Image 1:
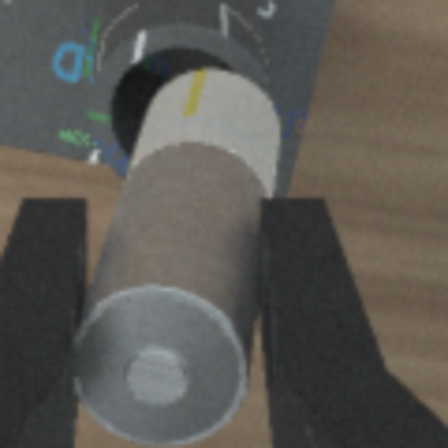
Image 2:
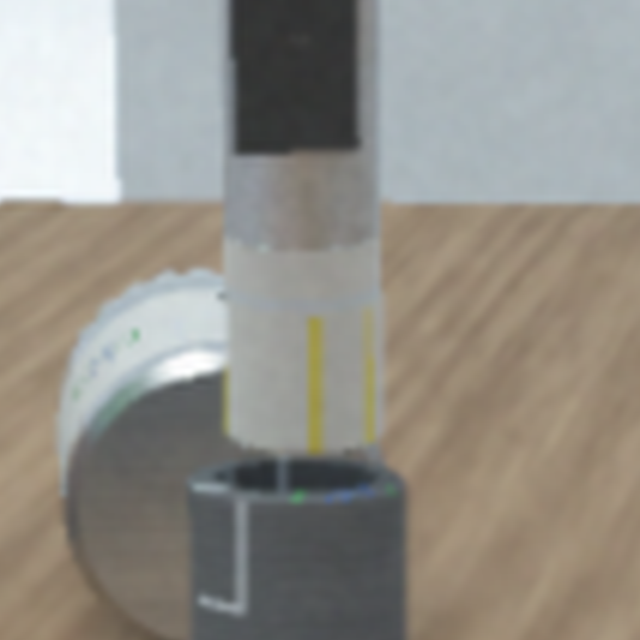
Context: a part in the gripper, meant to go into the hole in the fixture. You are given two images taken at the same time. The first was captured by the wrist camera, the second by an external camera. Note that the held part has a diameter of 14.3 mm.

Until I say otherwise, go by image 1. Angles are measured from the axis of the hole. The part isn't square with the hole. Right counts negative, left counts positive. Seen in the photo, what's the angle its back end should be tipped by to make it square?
-6.1°
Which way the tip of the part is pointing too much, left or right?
It points too much to the right.
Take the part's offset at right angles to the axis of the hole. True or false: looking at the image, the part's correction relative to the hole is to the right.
False
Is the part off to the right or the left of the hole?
It's off to the right.
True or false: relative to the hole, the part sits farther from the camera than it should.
True
